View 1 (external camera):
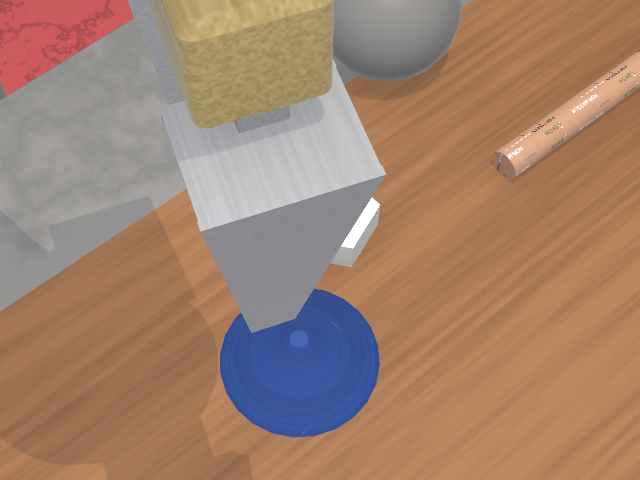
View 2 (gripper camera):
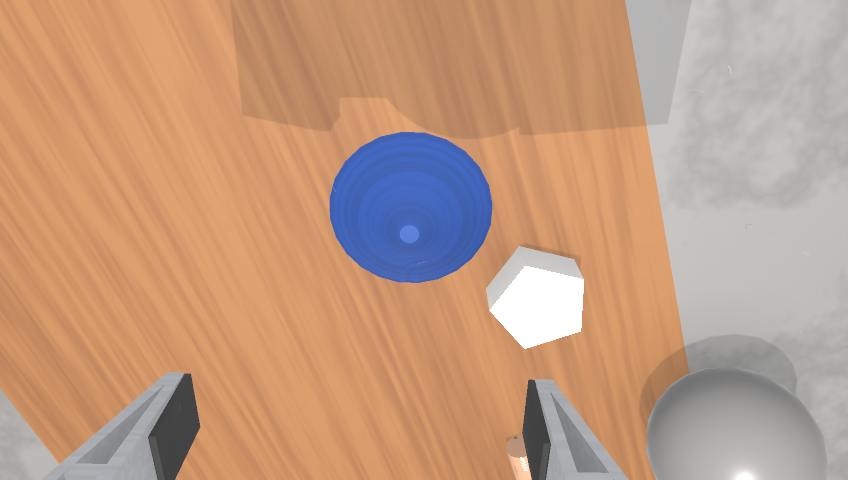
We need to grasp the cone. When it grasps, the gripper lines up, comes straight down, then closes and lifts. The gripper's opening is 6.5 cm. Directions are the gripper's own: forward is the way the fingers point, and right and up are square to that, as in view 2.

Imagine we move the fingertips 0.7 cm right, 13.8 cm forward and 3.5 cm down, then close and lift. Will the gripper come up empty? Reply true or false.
true

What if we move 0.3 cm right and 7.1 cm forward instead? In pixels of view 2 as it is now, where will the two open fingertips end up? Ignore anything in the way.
(288, 245) and (501, 249)

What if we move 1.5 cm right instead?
(269, 401) and (598, 407)

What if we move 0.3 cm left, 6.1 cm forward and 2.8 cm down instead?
(266, 339) and (476, 343)

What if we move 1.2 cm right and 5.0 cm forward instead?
(303, 278) and (540, 282)

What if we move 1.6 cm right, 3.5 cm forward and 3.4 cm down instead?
(316, 416) and (553, 420)

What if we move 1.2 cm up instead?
(187, 349) and (530, 355)

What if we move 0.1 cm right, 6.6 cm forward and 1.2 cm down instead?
(278, 287) and (491, 291)

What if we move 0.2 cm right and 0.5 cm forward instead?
(215, 383) and (531, 389)
